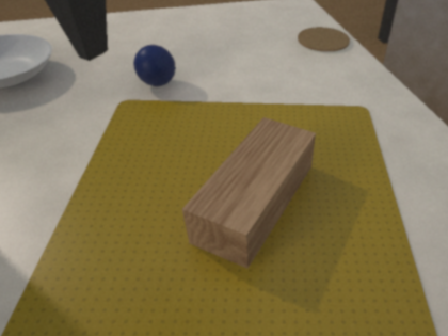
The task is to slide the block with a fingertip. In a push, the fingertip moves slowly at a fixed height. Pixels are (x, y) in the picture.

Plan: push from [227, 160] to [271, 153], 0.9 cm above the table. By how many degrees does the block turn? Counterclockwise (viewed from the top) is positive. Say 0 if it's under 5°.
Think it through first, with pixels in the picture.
In the picture, it goes mostly right.
The center of mass is at [256, 184]. Projected to the push's height, it's at [256, 195].
The push's line passes above the center of mass.
Pushing right, above the center of mass, turns it clockwise.
Answer: -16
